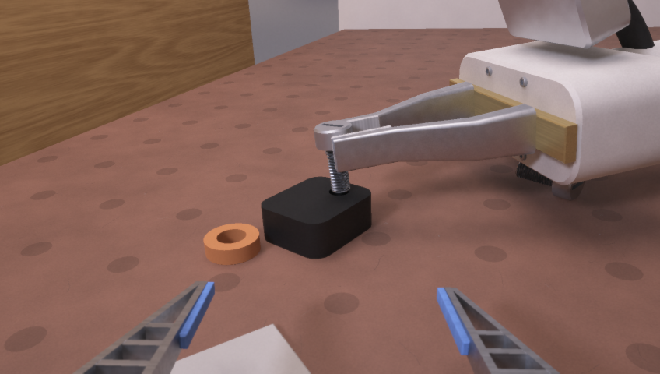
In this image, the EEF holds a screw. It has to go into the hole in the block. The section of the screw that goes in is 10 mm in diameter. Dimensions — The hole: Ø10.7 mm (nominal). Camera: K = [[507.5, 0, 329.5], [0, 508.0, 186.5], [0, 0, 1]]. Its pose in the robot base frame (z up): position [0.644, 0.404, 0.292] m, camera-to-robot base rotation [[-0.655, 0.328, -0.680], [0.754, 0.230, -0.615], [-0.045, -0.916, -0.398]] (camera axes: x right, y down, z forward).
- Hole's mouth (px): [339, 191]
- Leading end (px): [341, 189]
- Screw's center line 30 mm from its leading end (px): [333, 134]
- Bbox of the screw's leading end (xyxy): [332, 185, 350, 193]
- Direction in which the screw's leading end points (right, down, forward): [0.14, 0.91, 0.39]
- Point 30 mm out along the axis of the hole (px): [336, 135]
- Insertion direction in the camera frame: [0.05, 0.92, 0.40]
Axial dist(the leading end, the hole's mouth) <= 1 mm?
Yes
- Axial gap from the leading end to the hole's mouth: 0.6 mm
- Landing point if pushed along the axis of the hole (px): [341, 190]
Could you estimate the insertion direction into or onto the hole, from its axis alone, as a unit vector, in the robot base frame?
[0.00, 0.00, -1.00]
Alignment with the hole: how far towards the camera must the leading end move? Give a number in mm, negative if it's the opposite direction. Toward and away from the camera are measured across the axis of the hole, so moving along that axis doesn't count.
1.2
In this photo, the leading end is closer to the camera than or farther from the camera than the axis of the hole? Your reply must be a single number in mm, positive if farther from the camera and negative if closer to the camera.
1.2
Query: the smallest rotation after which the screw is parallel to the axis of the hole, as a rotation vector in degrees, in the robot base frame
[-4, -3, 0]
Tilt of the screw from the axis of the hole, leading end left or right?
Right
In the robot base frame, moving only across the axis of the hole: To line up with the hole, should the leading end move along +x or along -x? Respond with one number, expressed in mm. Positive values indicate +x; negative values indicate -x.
1.7
